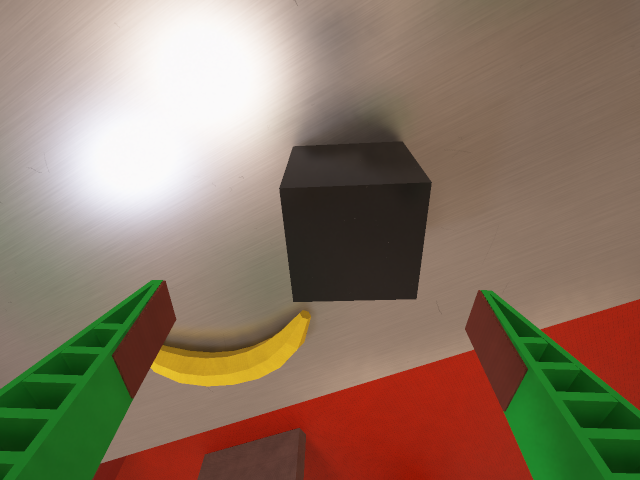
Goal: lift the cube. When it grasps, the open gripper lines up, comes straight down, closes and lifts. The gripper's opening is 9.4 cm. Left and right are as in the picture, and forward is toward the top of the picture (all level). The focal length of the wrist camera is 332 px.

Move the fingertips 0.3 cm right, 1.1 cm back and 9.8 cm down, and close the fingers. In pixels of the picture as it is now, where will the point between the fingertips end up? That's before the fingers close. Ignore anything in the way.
(329, 203)

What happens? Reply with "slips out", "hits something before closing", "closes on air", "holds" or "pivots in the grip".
holds
